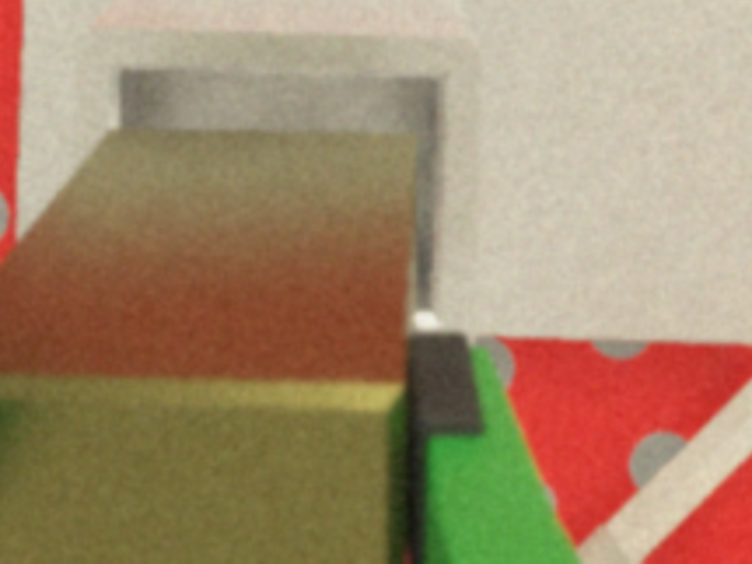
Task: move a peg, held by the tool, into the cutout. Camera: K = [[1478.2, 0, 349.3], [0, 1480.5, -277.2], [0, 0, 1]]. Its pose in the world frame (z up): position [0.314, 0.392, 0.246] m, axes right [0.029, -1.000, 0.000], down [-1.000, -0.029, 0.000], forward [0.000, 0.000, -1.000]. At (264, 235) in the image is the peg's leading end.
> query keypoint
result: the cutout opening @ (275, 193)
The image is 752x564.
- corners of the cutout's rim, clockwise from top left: (118, 70), (438, 80), (432, 317), (111, 307)
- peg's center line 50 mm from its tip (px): (192, 444)
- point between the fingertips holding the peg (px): (184, 440)
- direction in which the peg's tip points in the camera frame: [0.06, 0.01, 1.00]
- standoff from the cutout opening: 12.4 mm
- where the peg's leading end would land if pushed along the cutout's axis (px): (269, 201)
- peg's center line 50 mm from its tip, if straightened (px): (228, 448)
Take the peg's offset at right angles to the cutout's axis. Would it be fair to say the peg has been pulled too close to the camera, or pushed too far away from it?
pushed
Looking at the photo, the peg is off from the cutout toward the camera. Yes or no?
No
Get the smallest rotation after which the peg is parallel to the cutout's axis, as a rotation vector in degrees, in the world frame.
[3, 0, 0]
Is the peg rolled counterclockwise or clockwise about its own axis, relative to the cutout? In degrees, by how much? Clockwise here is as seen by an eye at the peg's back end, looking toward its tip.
counterclockwise, 1.7°
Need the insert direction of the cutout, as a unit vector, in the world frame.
[0.00, 0.00, -1.00]
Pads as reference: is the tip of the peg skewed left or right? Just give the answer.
right
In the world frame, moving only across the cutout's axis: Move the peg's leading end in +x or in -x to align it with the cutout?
+x
